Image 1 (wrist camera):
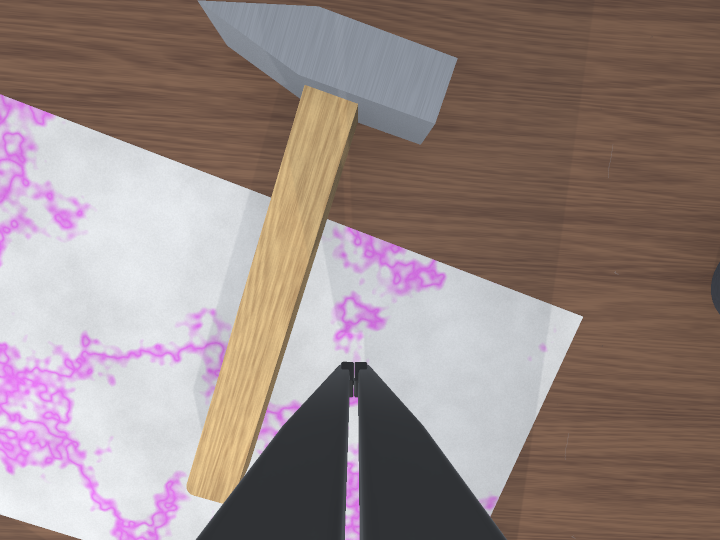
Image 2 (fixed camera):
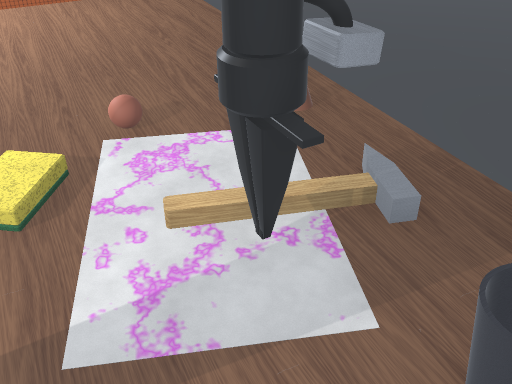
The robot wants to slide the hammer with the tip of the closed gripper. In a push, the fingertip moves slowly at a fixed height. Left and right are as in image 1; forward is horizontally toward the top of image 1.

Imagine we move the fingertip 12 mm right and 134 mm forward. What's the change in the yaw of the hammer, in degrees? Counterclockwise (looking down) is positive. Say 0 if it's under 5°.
21

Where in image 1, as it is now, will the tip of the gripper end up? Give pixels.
(379, 80)

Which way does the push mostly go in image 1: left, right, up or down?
up

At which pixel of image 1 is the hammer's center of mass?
(339, 103)

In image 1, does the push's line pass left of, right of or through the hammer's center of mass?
Right of it
